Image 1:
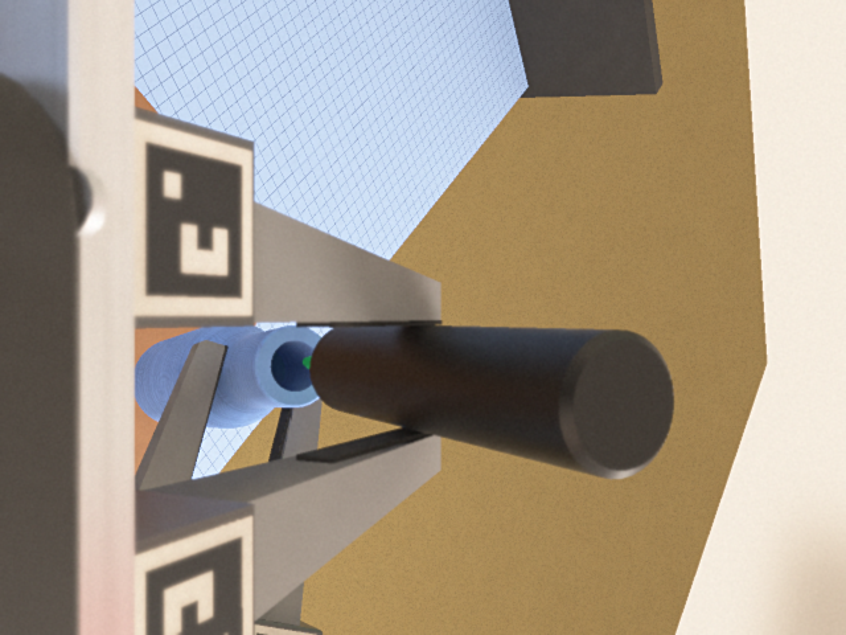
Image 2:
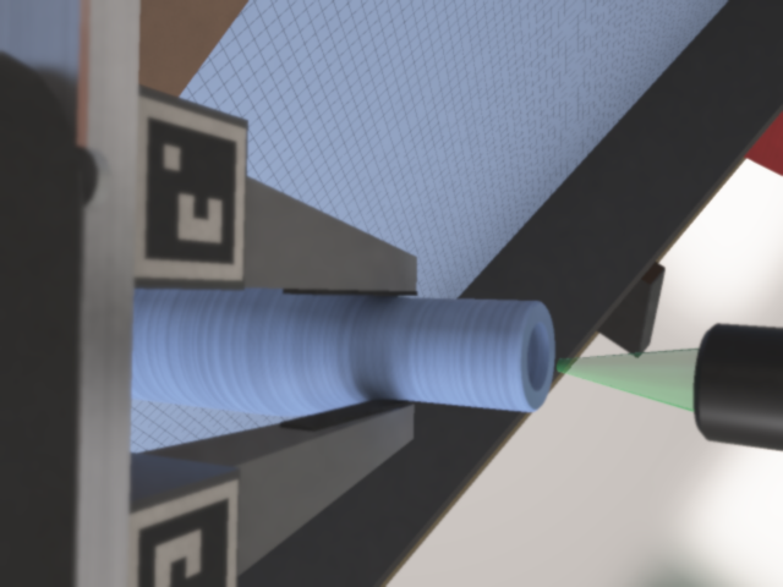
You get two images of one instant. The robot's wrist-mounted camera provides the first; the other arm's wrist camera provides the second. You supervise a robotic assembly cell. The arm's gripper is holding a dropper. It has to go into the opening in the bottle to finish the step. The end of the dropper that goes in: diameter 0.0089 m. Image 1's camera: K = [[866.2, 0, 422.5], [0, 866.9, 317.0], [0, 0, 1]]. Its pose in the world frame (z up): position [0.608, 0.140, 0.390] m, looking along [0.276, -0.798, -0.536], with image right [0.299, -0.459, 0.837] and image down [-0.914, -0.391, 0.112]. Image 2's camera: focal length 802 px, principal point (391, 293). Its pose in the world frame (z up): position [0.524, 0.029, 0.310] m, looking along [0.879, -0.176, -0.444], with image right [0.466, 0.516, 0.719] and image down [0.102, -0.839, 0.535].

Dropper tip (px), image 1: (307, 361)
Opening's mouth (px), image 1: (295, 366)
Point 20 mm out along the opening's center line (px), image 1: (334, 360)
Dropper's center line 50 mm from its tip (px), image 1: (431, 378)
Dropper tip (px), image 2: (559, 365)
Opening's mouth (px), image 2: (538, 356)
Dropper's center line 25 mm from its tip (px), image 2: (742, 384)
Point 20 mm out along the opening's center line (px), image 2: (682, 365)
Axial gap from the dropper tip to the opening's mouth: 2.8 mm
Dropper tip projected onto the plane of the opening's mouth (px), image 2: (540, 364)
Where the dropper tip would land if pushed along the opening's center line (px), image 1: (302, 362)
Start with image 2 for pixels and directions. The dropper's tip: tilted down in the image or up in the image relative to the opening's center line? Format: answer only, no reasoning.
Up
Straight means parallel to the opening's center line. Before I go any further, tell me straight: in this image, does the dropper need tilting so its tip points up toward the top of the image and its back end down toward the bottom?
No
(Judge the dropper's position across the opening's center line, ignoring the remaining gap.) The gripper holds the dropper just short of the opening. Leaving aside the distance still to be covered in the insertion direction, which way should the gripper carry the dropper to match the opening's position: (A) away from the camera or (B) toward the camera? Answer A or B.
B
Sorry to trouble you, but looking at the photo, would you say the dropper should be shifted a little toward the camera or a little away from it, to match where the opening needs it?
toward
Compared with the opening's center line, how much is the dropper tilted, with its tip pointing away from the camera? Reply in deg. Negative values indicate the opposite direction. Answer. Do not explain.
5
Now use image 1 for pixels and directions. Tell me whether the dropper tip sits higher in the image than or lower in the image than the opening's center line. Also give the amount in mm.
Higher, 0.5 mm
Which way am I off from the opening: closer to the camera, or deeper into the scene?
Deeper into the scene.
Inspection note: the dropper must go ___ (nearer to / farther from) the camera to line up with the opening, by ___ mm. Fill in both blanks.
Nearer to, 1.5 mm
